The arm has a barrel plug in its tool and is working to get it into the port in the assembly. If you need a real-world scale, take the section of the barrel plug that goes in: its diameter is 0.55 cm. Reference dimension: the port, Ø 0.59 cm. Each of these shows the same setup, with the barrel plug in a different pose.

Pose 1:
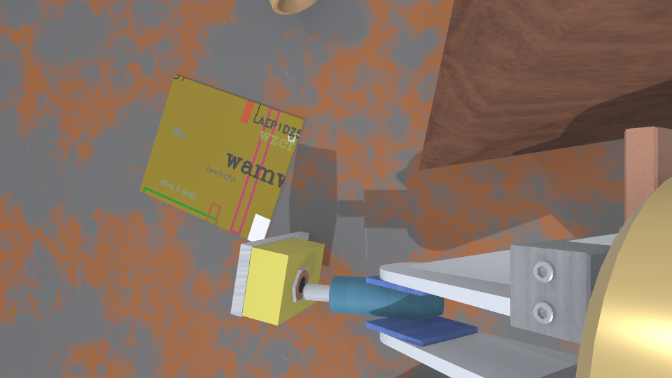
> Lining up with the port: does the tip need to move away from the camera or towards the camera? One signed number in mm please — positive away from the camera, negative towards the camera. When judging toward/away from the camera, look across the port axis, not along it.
0.6
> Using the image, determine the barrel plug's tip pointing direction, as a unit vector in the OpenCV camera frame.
[-0.95, 0.00, 0.32]

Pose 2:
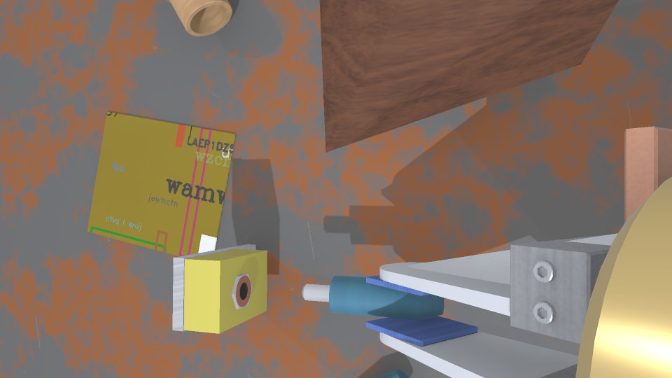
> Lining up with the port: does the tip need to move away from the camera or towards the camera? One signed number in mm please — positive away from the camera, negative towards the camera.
-5.8
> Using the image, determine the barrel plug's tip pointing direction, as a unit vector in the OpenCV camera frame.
[-0.95, 0.00, 0.31]

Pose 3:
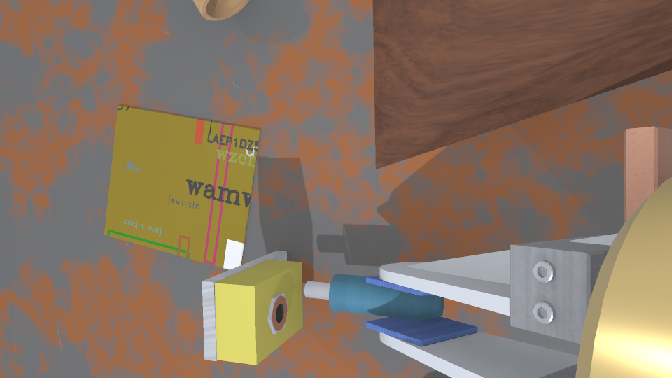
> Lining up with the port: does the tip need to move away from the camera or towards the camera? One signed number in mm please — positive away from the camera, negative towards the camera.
-16.5
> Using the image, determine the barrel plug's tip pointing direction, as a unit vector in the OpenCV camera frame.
[-0.94, -0.02, 0.35]

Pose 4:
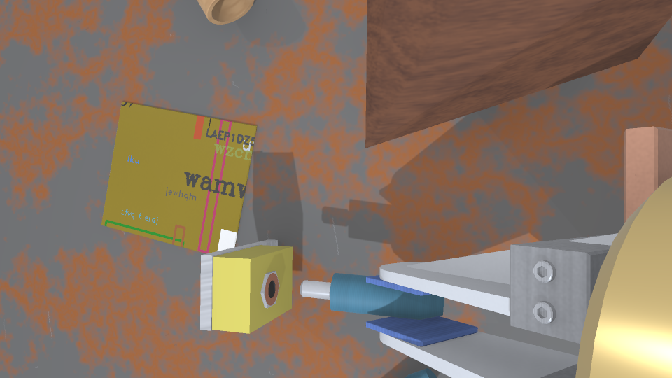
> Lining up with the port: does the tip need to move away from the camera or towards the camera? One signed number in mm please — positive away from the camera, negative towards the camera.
-3.7
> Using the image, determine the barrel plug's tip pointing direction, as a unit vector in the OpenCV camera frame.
[-0.98, -0.06, 0.20]
